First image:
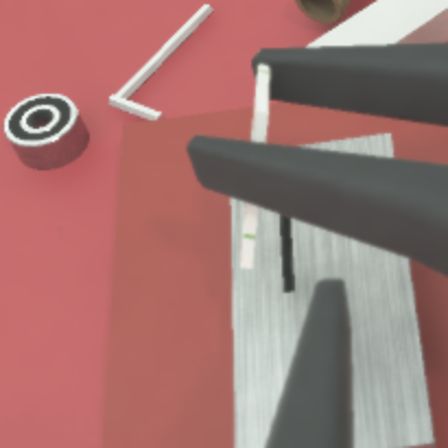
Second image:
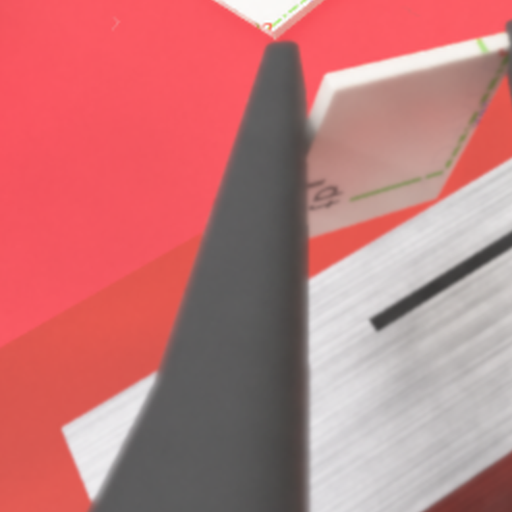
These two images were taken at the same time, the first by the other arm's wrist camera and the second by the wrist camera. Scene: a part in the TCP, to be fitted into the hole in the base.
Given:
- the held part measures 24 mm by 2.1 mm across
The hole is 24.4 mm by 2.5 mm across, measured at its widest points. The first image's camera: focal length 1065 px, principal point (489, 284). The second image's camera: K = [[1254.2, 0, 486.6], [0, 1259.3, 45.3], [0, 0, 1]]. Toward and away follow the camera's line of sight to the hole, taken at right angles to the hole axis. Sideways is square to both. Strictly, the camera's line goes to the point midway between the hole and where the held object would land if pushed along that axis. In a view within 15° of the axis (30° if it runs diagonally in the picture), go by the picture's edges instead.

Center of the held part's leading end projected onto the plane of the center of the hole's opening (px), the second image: (377, 284)
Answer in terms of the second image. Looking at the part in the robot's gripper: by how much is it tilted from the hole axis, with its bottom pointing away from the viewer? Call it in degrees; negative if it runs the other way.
12.3
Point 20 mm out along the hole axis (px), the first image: (267, 184)
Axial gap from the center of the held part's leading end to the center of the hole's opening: 15 mm
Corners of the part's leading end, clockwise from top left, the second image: (261, 237), (428, 185), (436, 199), (268, 251)
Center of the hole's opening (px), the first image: (286, 246)
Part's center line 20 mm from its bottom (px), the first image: (257, 145)
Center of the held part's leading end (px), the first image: (247, 238)
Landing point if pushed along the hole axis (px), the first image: (263, 282)
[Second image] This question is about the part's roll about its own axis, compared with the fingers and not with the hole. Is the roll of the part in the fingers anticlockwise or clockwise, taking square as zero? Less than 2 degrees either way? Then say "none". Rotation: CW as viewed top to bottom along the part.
Anticlockwise
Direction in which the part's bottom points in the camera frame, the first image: [-0.20, 0.85, 0.48]
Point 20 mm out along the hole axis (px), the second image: (423, 183)
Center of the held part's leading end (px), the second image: (352, 217)
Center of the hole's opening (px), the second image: (451, 276)
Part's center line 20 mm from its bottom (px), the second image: (397, 123)
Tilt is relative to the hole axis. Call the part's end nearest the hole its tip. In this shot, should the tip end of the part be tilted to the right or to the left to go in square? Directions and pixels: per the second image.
It should be tilted to the right.
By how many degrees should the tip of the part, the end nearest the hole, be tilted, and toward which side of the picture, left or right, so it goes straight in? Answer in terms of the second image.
25.7° to the right
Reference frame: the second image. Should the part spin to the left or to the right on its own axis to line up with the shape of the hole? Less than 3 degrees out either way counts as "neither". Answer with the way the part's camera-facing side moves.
neither
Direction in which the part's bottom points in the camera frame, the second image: [-0.33, 0.63, 0.71]
